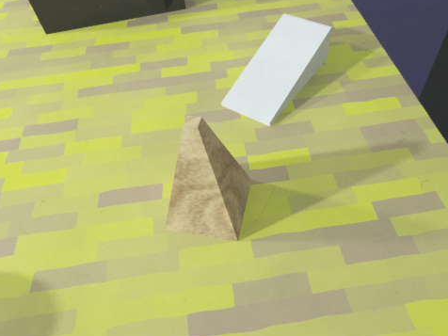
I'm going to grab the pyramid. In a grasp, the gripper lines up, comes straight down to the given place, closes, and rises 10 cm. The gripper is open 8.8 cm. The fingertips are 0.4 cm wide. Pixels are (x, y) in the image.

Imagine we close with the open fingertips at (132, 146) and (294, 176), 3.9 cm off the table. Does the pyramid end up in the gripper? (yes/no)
yes
